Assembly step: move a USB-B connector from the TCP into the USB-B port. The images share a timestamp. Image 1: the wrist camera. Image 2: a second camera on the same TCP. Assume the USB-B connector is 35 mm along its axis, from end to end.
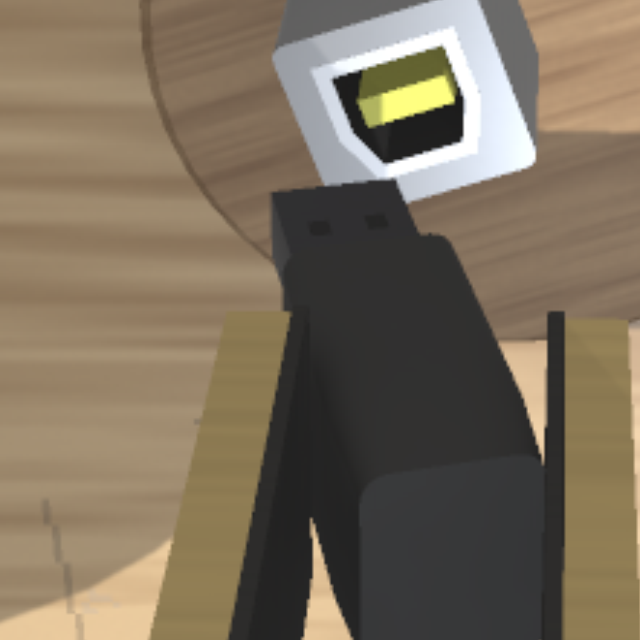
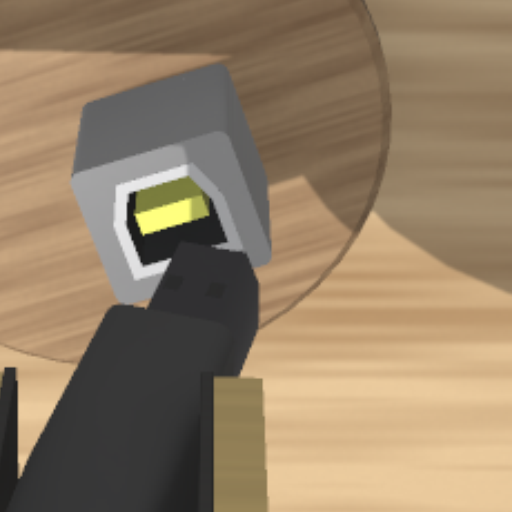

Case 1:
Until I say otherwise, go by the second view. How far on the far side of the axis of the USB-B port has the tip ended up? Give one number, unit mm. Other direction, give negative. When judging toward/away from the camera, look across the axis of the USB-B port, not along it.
-1.8
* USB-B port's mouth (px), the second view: (171, 219)
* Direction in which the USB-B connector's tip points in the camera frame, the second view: [0.27, -0.38, 0.88]
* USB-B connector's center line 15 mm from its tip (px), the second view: (159, 399)
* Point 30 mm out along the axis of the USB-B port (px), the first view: (369, 376)
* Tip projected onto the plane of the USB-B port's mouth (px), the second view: (213, 202)
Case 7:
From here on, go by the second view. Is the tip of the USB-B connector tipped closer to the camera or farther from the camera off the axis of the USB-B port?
Closer
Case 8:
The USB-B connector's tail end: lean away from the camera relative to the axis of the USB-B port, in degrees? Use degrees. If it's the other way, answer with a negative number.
5
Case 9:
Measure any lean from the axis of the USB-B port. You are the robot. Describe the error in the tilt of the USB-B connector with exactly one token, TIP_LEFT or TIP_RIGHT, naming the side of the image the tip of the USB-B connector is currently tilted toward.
TIP_RIGHT
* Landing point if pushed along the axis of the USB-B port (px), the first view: (351, 129)
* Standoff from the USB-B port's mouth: 13.1 mm
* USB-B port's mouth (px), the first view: (405, 107)
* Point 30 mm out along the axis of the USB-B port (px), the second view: (162, 425)
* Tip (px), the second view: (213, 281)
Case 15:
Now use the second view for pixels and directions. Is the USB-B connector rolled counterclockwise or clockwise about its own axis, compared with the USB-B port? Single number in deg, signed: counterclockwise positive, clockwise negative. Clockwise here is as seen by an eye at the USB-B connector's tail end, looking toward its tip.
-20
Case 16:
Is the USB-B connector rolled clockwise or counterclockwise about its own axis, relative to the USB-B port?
Clockwise
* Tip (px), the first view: (333, 235)
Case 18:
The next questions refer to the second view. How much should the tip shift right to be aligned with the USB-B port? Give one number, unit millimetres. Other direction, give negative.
-3.8
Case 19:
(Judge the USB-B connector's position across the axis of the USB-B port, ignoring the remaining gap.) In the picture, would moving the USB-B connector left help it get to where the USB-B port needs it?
Yes
